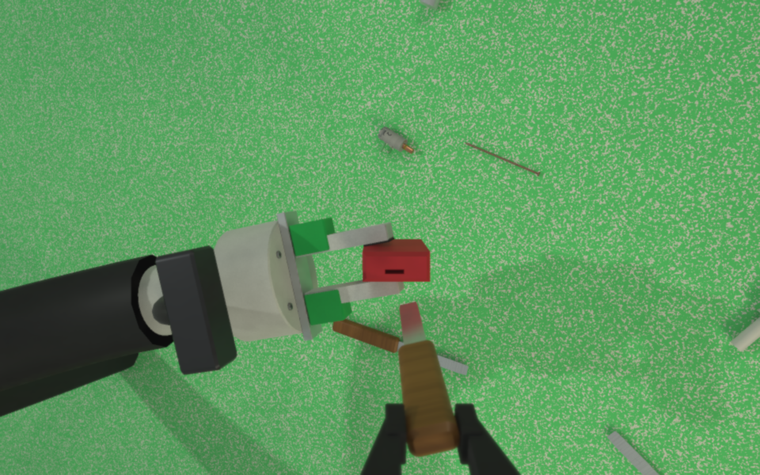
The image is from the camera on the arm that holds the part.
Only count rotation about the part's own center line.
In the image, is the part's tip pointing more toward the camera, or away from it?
away

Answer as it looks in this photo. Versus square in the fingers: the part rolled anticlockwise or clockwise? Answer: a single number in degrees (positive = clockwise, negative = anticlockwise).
-13
